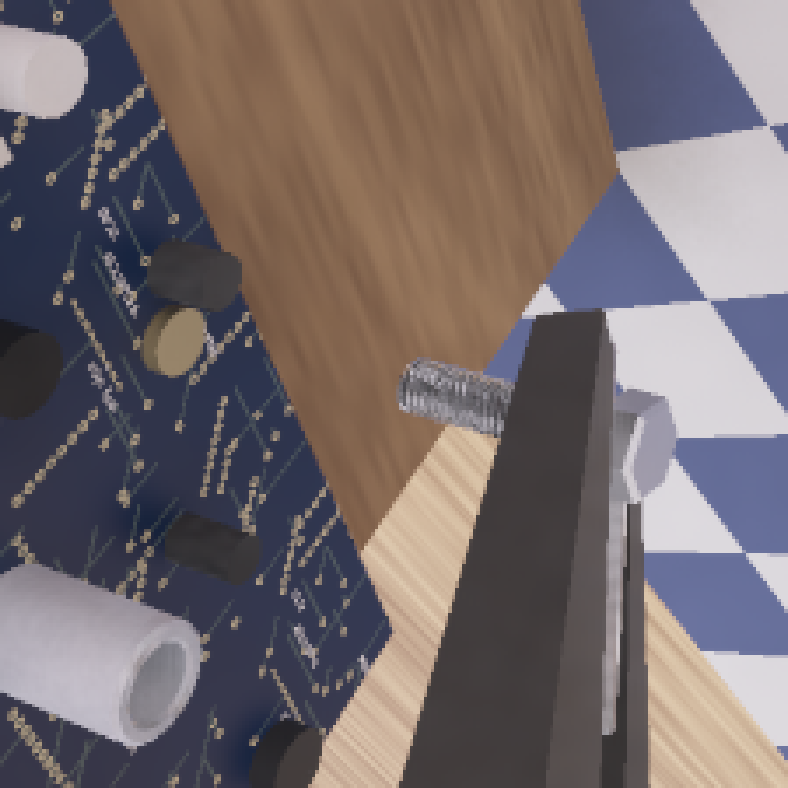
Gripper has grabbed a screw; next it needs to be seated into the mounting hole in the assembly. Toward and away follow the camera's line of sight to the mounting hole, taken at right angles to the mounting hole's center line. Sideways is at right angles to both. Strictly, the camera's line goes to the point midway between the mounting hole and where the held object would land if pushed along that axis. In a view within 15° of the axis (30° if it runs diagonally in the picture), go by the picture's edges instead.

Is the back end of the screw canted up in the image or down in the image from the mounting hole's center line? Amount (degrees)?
0°

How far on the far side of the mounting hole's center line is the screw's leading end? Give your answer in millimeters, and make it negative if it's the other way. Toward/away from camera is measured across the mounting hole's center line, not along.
15

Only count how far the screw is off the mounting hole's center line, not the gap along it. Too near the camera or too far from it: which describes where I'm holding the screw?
Too far from it.

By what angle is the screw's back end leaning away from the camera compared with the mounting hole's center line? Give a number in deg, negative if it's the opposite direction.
-3

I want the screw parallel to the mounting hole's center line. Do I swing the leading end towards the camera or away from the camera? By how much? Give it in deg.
Towards, 3°

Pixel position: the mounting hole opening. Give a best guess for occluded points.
(161, 684)

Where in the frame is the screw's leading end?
(413, 384)

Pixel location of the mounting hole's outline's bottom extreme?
(144, 725)

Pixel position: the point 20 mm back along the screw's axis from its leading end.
(605, 437)

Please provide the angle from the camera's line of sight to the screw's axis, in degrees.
56°

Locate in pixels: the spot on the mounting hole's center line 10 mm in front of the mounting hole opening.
(265, 726)

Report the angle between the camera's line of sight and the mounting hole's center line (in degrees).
55°

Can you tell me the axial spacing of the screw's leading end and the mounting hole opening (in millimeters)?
2 mm

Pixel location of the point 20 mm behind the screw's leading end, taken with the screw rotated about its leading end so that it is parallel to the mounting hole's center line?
(609, 441)

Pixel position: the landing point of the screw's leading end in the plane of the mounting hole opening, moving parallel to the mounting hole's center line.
(391, 378)
